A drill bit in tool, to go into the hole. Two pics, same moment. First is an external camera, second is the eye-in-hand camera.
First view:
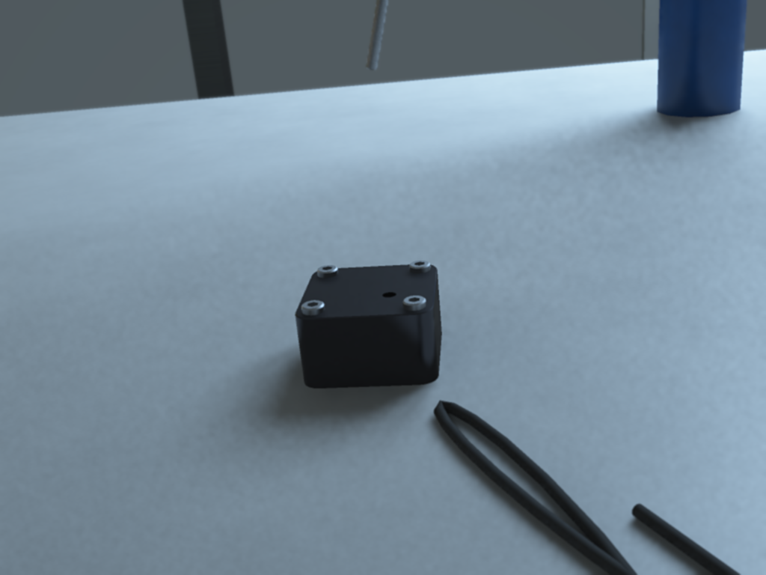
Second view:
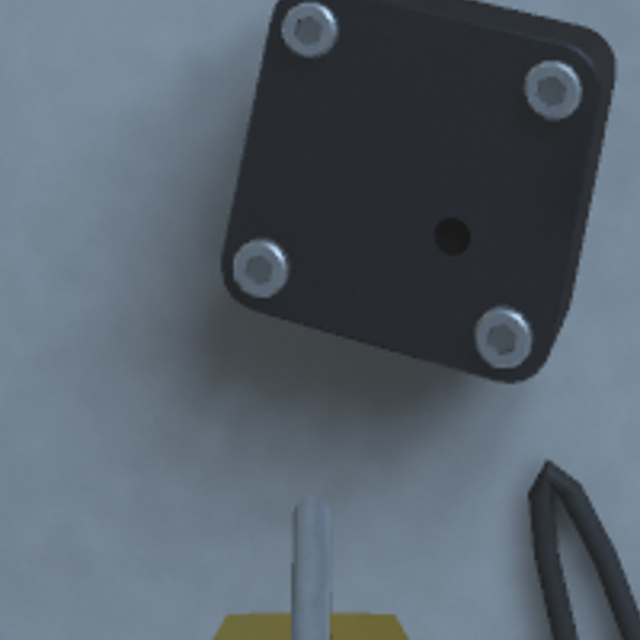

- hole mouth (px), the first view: (389, 294)
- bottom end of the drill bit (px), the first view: (371, 68)
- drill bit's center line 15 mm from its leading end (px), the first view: (380, 10)
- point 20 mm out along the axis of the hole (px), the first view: (383, 231)
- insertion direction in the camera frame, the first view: [0.09, 0.92, 0.37]
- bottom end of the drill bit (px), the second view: (311, 514)
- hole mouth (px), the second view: (452, 236)
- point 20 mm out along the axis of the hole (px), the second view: (420, 274)
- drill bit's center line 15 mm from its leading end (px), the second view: (311, 610)
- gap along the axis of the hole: 67.8 mm
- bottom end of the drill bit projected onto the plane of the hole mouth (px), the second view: (452, 312)
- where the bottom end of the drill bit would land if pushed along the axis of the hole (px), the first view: (393, 305)
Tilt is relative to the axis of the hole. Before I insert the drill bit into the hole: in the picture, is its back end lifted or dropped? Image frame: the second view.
Dropped
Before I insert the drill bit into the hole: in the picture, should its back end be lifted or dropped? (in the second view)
Lifted
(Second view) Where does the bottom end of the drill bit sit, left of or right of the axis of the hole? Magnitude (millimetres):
0.0 mm
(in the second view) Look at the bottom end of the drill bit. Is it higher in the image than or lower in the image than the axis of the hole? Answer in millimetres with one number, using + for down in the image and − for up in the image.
8.6
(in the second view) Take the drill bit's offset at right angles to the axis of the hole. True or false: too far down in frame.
True
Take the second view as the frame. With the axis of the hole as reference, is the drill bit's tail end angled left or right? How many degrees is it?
right, 14°
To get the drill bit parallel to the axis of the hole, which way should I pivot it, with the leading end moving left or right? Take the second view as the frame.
right
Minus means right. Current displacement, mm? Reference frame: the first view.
-0.8 mm
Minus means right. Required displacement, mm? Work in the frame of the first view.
0.8 mm
